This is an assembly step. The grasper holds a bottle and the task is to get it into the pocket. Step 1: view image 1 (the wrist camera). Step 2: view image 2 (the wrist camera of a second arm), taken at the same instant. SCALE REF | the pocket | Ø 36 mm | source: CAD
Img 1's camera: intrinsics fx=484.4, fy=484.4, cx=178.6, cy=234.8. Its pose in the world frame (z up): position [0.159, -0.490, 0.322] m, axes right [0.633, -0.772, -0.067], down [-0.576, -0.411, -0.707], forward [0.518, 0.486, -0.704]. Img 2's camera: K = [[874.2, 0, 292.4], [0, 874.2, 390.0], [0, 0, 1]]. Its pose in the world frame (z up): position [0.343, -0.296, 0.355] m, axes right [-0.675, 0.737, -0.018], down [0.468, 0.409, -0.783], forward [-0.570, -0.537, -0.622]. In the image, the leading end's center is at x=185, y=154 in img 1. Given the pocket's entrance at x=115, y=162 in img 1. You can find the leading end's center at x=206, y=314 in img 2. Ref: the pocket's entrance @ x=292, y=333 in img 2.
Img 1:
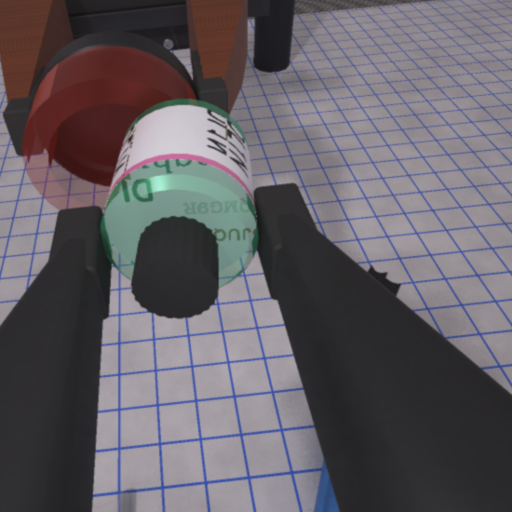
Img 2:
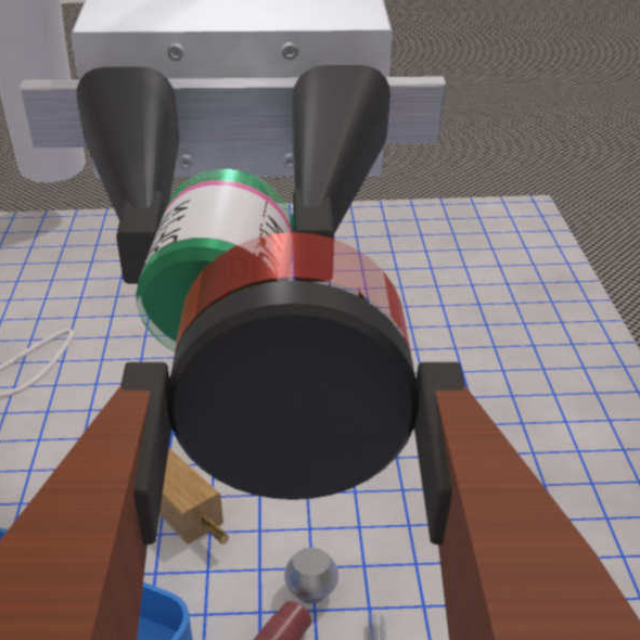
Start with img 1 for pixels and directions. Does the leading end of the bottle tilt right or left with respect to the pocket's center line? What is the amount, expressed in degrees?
6° right
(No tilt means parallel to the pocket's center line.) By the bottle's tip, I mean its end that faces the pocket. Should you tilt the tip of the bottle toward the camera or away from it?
toward
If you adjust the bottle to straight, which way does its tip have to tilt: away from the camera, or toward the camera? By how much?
Toward the camera, 5 degrees
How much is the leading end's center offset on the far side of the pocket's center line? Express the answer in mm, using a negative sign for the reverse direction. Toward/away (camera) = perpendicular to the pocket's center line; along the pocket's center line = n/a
-5
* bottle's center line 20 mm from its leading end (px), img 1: x=182, y=199
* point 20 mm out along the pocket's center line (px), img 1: x=113, y=212
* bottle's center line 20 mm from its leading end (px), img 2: x=221, y=261
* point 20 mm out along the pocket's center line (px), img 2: x=292, y=286
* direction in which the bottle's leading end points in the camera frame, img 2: [-0.10, 0.68, -0.72]
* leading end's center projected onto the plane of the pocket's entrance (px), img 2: x=205, y=322
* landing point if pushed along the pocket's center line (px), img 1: x=184, y=146
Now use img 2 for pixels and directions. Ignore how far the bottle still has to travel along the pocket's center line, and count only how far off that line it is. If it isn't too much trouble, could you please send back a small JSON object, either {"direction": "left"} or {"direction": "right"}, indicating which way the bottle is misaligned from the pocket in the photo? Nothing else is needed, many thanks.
{"direction": "left"}
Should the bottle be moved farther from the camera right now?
Yes
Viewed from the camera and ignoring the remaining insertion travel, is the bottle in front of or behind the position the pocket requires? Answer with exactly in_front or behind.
in_front
